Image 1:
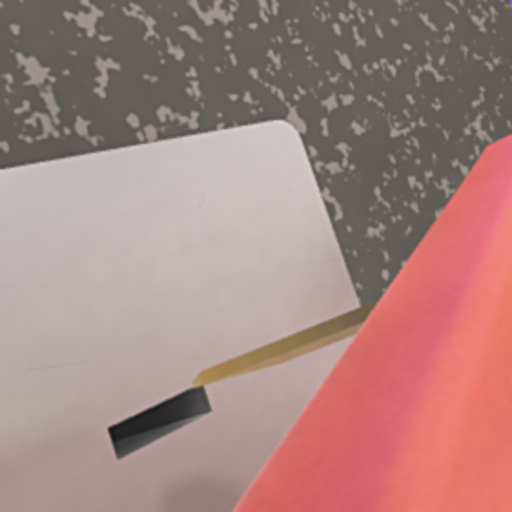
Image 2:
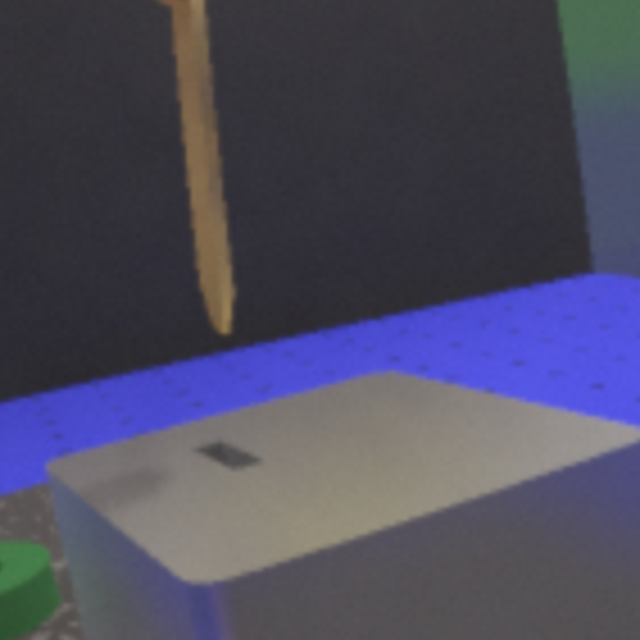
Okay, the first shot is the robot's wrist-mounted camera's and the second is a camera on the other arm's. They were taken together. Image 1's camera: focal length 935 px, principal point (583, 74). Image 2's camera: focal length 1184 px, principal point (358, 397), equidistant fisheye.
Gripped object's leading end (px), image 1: (210, 379)
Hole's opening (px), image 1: (162, 419)
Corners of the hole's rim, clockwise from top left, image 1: (106, 428), (202, 382), (212, 411), (117, 460)
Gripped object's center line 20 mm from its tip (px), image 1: (294, 347)
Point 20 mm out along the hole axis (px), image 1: (231, 397)
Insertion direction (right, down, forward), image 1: [-0.82, 0.36, 0.44]
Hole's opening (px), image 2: (227, 455)
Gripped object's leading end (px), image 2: (220, 329)
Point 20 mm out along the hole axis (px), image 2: (208, 349)
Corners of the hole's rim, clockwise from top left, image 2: (193, 449), (221, 441), (265, 461), (234, 470)
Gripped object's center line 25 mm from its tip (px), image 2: (206, 195)
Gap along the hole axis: 22.3 mm
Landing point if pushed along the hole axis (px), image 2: (241, 444)
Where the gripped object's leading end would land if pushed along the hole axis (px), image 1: (133, 405)
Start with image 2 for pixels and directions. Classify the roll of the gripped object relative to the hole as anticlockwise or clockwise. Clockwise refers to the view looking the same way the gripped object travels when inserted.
Clockwise
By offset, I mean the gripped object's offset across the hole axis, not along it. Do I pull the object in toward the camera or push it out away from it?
Pull it in toward the camera, 6.0 mm.
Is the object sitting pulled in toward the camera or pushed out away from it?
Pushed out away from the camera, 6.0 mm.
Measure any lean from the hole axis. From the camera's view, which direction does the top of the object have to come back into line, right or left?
Left
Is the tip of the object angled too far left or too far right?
Too far left
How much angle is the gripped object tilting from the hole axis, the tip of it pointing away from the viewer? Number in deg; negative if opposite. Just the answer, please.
4
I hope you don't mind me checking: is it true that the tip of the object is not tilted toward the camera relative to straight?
Yes
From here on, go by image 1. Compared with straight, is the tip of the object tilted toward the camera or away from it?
The tip is tilted 4° toward the camera.
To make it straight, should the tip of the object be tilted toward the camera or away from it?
The tip should be tilted 4° away from the camera.
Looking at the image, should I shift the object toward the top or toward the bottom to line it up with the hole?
Shift it toward the bottom of the image.
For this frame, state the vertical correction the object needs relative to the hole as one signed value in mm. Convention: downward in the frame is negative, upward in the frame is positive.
-4.1 mm
